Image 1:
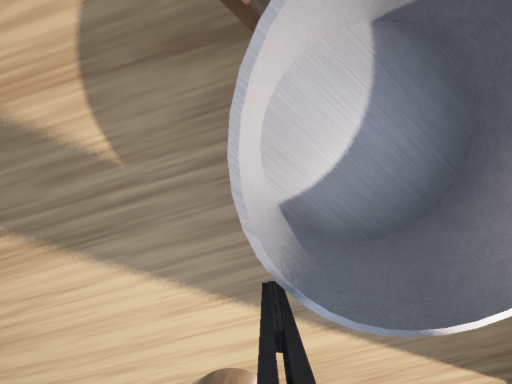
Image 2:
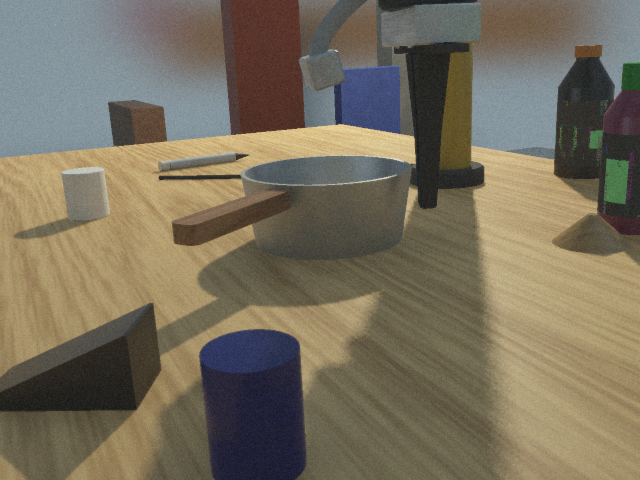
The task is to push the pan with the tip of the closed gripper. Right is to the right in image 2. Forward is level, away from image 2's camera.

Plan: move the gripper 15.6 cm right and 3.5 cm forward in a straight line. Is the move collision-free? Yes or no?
No
